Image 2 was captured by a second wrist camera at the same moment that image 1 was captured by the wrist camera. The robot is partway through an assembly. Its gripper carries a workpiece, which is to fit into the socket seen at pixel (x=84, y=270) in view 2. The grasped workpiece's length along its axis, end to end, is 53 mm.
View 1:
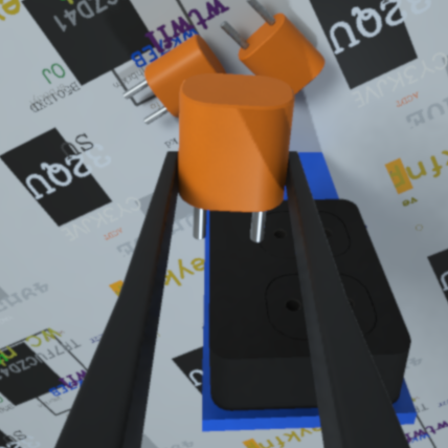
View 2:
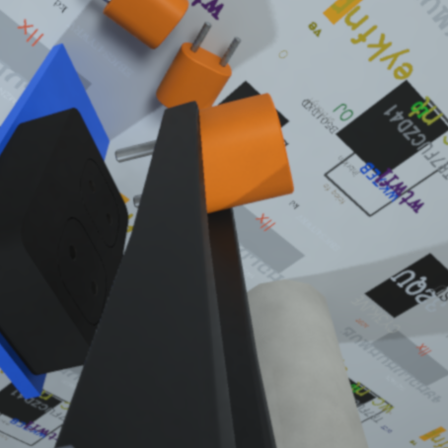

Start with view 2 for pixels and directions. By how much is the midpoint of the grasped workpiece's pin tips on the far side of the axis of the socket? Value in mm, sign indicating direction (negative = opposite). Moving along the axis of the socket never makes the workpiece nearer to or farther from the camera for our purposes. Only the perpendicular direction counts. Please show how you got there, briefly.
View 2: leading end at [125, 179], socket at [84, 270]
View 1: leading end at [228, 237], socket at [319, 304]
Let g be the gap along the axis, d the offset away from view 2's camera, and s the offset downward in view 2
s ≈ -26.4 mm
In view 2 it looks 18.1 mm out along the axis: 0.91 g + 0.41 d + 0.03 s = 18.1
In view 1 it looks -31.6 mm across the axis (right is positive): 0.4 d + 0.92 s = -31.6
Solving: g = 29.0 mm, d = -18.3 mm
=> -18.3
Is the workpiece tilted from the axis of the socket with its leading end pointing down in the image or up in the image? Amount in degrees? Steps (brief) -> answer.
Leading end at [125, 179]
50 mm back along its center line: [272, 144]
If it were straight, that would be at [271, 140]
The difference has a component of 3.5 px down in the image
At about 3.11 px/mm, that's 3.5 / 3.11 = 1.1 mm
Its tail end leans asin(1.1 / 50) = 1° that way, so its leading end points up in the image
=> Up, 1°
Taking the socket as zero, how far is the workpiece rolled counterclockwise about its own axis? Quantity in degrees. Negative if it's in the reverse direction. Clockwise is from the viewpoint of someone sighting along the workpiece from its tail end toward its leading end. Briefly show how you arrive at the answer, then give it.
Across its leading end, its midline runs from [114, 151] to [136, 207]
Matched to the socket, that would run from [114, 151] to [136, 206]
So it's rolled about 2° clockwise
=> -2
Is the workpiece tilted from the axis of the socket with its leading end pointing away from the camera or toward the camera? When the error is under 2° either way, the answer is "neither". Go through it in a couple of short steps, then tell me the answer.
If it were straight, the workpiece would be seen about 72° from end-on
It's seen about 75° from end-on
Its tail end leans 75 - 72 = 3° away from the camera, so its leading end points toward the camera
=> Toward
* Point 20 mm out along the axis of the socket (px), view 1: [324, 260]
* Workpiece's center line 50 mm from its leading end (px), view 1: [236, 97]
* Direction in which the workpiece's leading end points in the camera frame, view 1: [-0.06, 0.91, 0.41]
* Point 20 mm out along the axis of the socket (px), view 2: [135, 257]
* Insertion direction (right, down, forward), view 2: [-0.95, 0.27, 0.14]
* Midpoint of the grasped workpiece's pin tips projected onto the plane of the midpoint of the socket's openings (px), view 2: [46, 201]
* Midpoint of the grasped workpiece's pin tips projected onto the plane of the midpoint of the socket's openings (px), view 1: [228, 302]
